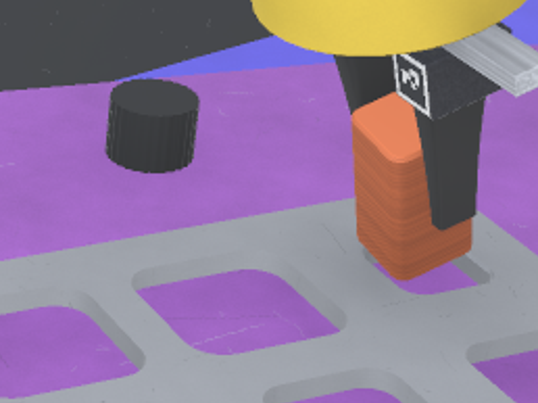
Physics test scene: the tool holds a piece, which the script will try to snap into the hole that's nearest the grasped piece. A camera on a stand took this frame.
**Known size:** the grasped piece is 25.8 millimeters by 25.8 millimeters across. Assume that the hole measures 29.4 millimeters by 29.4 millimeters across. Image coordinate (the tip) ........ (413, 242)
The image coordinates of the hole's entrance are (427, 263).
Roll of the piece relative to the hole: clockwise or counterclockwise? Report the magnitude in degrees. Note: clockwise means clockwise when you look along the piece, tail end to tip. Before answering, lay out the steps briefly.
Across its tip, its midline runs from (378, 259) to (448, 226)
Matched to the hole, that would run from (378, 259) to (448, 226)
So it's rolled about 0°
Answer: 0 degrees
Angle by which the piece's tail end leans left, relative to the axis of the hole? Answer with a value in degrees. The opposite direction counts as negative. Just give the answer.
8
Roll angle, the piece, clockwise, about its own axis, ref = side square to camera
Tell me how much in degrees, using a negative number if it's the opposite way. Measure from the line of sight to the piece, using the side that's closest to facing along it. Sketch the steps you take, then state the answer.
Across its tip, its midline runs from (378, 259) to (448, 226)
Square to the camera, that would run from (372, 244) to (455, 241)
So it's rolled about 32° counterclockwise
Answer: -32
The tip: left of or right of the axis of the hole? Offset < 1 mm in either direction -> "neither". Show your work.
Tip at (413, 242), hole at (427, 263)
Gap along the axis ≈ 6.1 mm
Pushed straight in, it lands at (410, 261)
Its miss has a component of 17.1 px left
Scale that way ≈ 3.53 px/mm
Offset = 17.1 / 3.53 = 4.8 mm
Answer: left
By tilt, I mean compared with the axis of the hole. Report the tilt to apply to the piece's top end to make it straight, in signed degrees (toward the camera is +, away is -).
-19°
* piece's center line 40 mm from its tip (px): (411, 140)
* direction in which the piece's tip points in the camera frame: [0.19, 0.64, 0.74]
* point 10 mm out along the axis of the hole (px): (433, 233)
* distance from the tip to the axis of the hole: 4.9 mm
